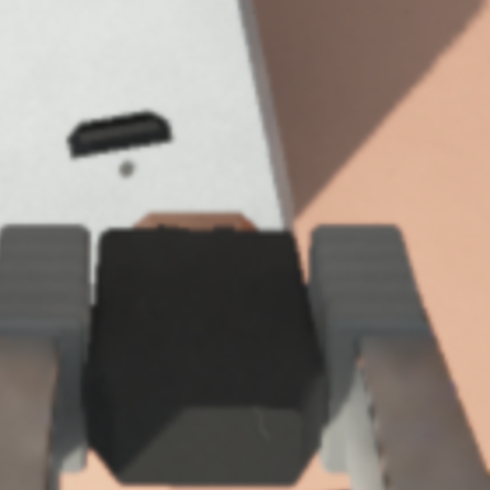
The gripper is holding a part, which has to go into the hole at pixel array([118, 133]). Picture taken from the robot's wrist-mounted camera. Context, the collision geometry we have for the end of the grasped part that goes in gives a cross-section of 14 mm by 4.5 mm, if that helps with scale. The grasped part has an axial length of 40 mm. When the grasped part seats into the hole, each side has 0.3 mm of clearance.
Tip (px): [194, 229]
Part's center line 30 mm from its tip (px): [203, 382]
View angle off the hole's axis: 21.6 degrees
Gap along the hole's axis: 39.4 mm
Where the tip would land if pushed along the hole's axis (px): [204, 105]
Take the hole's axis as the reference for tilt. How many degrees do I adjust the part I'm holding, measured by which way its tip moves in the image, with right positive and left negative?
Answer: 3.7°
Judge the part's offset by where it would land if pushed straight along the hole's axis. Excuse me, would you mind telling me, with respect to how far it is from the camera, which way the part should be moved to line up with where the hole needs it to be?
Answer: Farther from the camera
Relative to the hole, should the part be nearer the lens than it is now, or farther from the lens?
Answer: Farther
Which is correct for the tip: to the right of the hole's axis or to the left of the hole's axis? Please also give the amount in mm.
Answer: Right, 11.1 mm
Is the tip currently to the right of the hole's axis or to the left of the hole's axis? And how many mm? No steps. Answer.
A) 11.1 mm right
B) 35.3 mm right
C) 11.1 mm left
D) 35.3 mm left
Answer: A
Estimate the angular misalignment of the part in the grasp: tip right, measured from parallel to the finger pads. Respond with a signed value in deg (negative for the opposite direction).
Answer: +0.8
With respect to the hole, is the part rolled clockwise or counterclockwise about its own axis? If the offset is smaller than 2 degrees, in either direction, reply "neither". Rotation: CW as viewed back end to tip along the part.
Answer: Clockwise
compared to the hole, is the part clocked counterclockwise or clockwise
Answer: clockwise
